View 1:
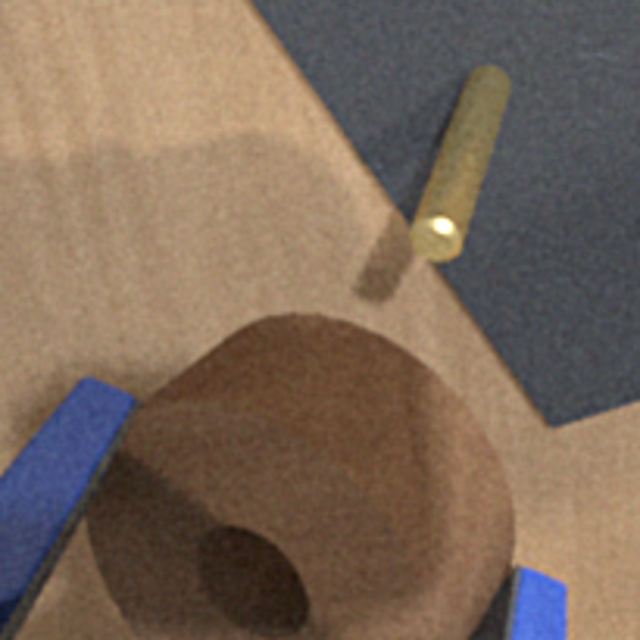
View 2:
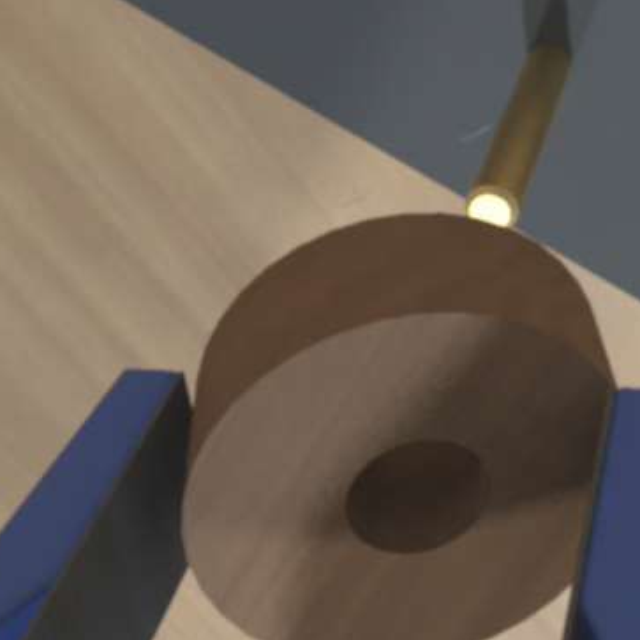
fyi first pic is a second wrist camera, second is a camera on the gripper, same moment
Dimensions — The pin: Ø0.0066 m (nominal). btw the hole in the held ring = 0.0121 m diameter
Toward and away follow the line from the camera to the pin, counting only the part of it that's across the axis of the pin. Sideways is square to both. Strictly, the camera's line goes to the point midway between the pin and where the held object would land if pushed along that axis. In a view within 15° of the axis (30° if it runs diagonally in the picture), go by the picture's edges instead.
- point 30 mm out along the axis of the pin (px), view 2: [422, 382]
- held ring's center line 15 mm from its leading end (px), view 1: [255, 578]
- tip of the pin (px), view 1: [434, 244]
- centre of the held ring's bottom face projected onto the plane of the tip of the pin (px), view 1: [422, 264]
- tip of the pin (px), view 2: [489, 212]

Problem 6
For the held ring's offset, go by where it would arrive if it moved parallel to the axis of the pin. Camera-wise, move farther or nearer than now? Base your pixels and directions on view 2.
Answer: Farther
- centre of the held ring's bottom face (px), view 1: [349, 477]
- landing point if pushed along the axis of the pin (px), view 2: [486, 186]
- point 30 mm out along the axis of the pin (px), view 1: [372, 426]
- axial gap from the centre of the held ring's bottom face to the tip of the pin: 34 mm
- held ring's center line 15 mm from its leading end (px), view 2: [418, 492]
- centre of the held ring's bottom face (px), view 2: [406, 380]

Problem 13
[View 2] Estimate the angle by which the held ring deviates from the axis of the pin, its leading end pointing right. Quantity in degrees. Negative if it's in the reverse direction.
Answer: -17.9

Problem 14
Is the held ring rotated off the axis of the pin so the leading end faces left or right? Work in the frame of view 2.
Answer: left

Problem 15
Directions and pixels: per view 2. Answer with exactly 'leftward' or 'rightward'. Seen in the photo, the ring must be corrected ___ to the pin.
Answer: rightward

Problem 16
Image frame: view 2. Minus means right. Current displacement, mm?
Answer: 1 mm

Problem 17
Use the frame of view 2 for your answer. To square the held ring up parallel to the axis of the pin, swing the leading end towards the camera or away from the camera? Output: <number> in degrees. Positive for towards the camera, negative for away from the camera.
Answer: 8.4

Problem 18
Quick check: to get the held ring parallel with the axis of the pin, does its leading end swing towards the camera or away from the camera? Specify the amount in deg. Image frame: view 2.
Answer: towards, 8.4°
